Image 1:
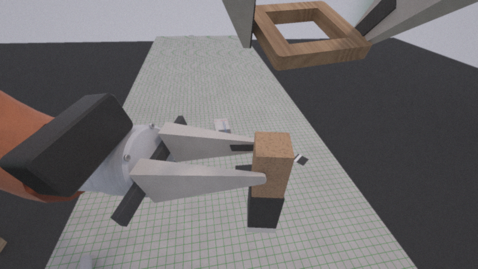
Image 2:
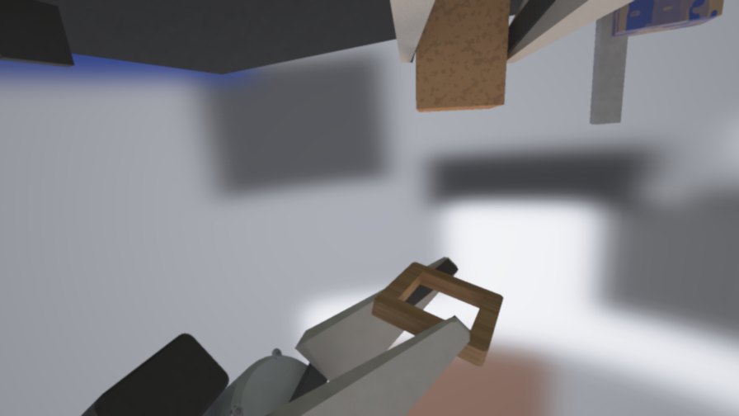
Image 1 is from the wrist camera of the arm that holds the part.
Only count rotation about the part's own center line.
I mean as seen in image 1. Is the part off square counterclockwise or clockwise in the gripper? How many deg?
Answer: Counterclockwise, 18°

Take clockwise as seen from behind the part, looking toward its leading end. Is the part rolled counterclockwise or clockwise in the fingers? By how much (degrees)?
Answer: Counterclockwise, 18°

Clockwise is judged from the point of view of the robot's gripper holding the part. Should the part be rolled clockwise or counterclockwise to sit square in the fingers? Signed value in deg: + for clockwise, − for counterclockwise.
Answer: +18

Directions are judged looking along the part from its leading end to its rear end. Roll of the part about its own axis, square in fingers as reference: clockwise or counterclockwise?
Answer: Clockwise
